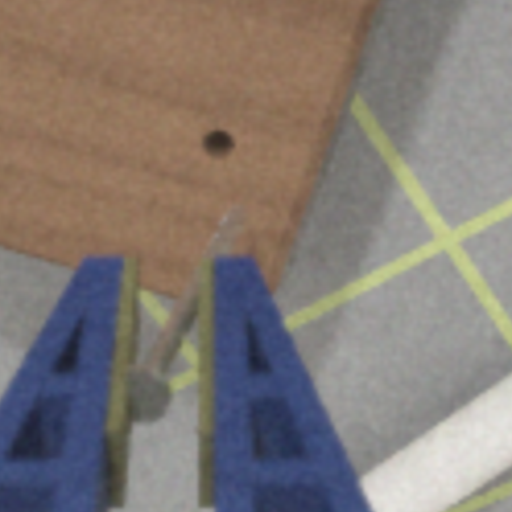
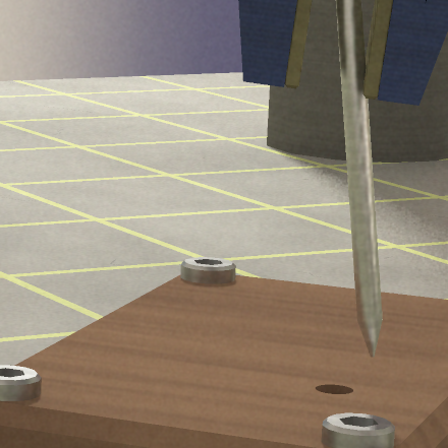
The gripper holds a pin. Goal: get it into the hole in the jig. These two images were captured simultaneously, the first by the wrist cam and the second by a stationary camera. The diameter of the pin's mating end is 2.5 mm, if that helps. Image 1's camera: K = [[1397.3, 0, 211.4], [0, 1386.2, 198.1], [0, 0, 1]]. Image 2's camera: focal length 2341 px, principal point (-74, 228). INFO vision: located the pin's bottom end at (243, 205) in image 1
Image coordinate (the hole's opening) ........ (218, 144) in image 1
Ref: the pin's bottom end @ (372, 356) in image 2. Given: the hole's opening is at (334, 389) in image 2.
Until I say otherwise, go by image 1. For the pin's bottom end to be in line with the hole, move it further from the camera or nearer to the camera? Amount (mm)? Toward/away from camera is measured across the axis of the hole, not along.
Nearer, 5.0 mm

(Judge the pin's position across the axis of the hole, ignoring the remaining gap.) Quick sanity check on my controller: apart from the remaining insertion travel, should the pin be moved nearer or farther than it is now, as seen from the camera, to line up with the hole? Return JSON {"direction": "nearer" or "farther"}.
{"direction": "nearer"}

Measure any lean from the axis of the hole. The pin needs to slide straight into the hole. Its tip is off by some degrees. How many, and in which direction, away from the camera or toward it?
3 degrees, away from the camera.

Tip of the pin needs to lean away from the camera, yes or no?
No

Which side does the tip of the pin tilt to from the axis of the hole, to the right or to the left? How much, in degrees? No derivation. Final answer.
Right, 8°

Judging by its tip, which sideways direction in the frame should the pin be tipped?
Left
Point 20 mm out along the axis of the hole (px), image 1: (202, 216)
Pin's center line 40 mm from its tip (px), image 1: (160, 358)
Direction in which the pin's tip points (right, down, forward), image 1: [0.21, -0.35, 0.91]
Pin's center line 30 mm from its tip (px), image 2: (352, 56)
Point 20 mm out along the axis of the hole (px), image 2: (345, 197)
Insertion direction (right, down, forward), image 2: [-0.02, 0.98, 0.19]
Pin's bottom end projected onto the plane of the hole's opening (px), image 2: (369, 405)
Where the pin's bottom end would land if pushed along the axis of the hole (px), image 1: (246, 187)

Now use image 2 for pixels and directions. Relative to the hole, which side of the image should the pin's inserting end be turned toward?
Left

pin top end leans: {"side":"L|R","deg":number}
{"side":"L","deg":7}

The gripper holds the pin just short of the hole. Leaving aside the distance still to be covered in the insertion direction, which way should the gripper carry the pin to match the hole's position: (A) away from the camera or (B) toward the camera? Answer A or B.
A
